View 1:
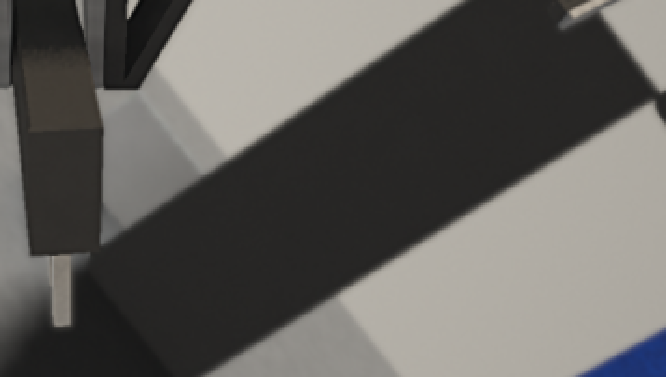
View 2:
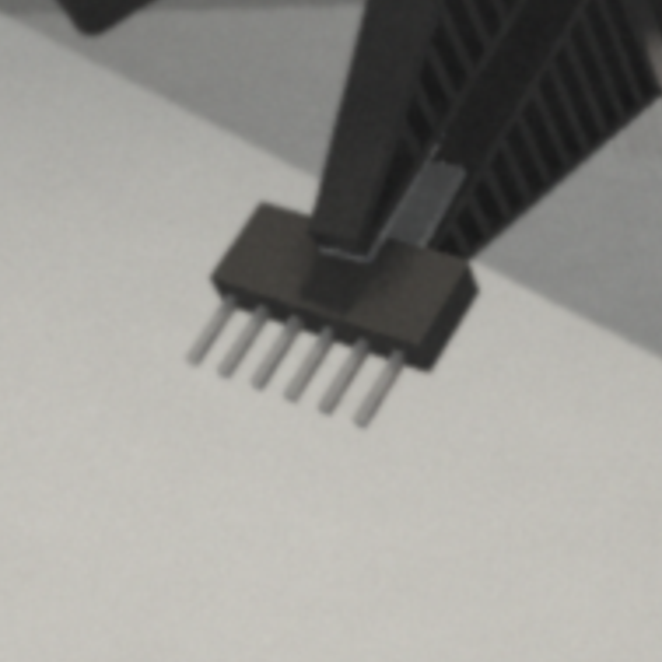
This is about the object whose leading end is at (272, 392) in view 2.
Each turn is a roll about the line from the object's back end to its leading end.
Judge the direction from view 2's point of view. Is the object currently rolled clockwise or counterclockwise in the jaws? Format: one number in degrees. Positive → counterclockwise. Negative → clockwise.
-5
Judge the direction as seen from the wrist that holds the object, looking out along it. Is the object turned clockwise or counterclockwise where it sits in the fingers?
Counterclockwise
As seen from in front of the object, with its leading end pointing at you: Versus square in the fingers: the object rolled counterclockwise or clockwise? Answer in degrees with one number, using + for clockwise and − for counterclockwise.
5
